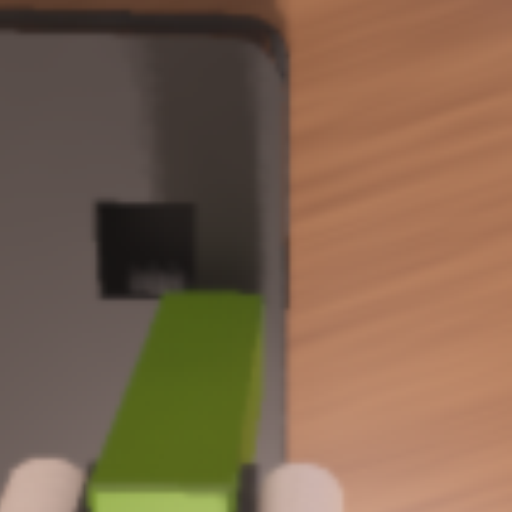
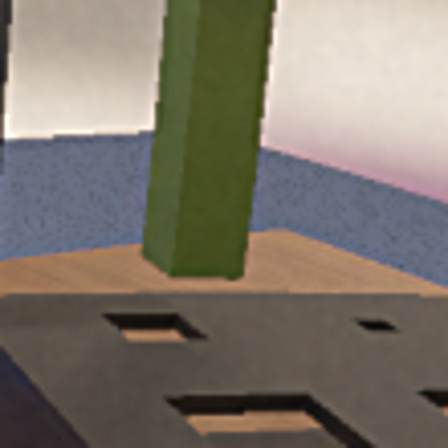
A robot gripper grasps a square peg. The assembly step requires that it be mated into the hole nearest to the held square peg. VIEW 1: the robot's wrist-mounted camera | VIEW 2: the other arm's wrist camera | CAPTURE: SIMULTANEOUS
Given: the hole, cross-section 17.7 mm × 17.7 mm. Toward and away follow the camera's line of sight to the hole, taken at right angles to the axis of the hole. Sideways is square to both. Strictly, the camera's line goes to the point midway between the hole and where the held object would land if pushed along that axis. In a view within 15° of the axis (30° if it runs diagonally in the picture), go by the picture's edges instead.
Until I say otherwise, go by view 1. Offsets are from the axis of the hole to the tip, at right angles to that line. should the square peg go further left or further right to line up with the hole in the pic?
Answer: further left
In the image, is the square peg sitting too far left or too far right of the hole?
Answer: Right
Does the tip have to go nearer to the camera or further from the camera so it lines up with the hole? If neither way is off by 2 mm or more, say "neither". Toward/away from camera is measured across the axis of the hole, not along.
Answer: nearer
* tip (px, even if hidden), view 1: (215, 338)
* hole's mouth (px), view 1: (145, 251)
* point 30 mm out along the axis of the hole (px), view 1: (121, 302)
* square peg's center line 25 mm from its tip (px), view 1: (202, 389)
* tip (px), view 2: (191, 269)
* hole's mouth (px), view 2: (154, 326)
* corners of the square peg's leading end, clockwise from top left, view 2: (145, 259), (208, 260), (238, 280), (172, 279)
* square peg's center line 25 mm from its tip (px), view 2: (203, 158)
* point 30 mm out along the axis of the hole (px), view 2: (169, 187)
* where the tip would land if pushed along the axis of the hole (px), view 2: (186, 307)
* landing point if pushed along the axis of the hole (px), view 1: (218, 323)
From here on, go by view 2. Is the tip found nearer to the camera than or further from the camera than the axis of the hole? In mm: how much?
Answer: 17 mm further
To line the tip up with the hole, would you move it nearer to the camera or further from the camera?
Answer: nearer
